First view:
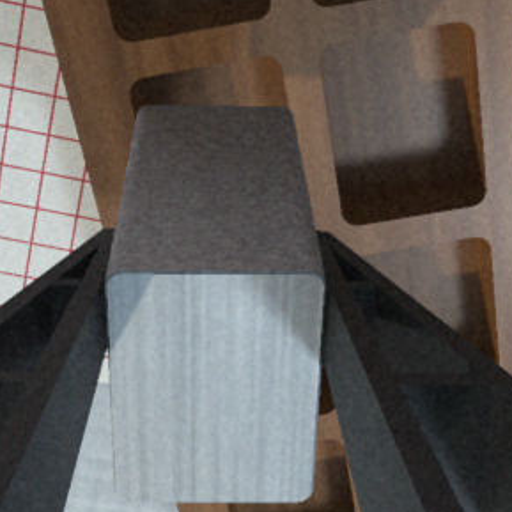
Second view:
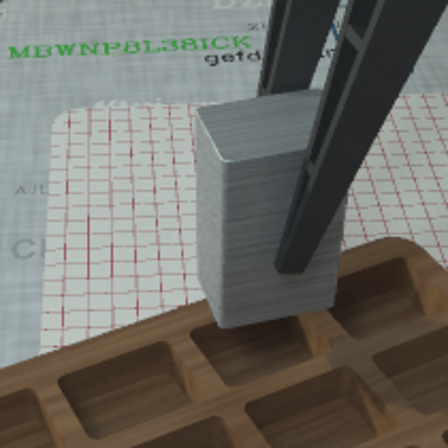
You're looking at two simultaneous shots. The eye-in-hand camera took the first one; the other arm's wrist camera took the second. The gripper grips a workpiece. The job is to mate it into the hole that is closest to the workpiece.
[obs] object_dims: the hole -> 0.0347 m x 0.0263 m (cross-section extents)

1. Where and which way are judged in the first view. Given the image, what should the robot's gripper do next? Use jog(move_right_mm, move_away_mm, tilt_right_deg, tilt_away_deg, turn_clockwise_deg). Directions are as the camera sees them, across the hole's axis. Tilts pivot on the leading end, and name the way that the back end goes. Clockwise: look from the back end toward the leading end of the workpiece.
jog(1.2, 0.6, 0, 0, -11)
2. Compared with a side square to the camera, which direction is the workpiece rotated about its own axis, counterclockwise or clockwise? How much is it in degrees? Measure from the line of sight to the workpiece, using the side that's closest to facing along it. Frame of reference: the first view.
0°
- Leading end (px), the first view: [214, 200]
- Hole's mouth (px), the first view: [221, 160]
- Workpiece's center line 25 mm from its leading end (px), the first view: [214, 280]
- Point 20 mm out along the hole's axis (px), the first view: [222, 210]
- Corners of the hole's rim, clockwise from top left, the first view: [126, 80], [280, 53], [309, 234], [168, 257]
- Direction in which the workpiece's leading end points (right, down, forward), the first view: [-0.02, -0.44, 0.90]
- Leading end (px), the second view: [264, 290]
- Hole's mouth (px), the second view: [261, 340]
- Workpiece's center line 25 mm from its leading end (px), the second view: [268, 214]
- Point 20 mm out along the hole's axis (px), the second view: [264, 286]
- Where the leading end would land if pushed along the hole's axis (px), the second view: [261, 337]
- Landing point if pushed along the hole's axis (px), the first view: [214, 157]
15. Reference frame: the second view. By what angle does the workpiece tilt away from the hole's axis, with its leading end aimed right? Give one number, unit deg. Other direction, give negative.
0
